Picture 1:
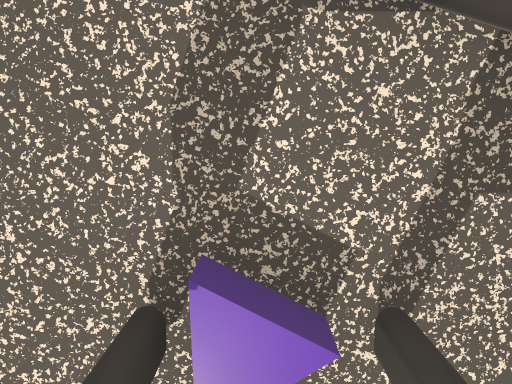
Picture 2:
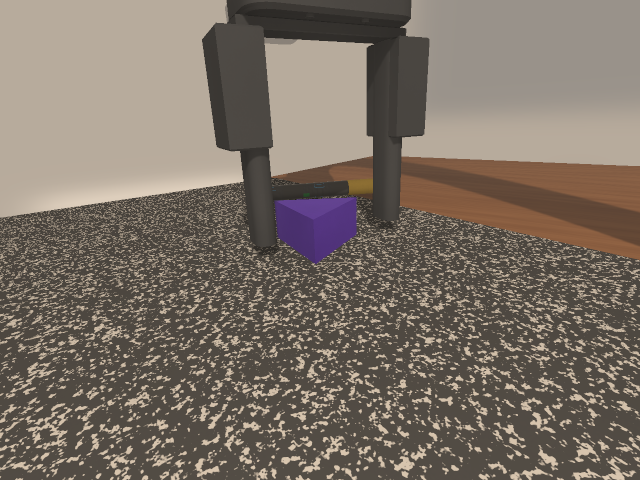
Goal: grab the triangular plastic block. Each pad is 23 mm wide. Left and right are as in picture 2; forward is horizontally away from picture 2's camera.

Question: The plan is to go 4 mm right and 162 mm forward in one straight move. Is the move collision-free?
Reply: No
